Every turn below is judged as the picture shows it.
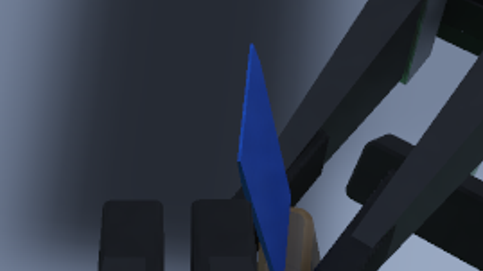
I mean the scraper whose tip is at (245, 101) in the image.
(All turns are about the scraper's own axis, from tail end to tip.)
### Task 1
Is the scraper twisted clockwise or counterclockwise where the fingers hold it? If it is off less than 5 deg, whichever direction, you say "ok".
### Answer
counterclockwise

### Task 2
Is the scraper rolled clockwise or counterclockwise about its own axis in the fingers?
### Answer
counterclockwise
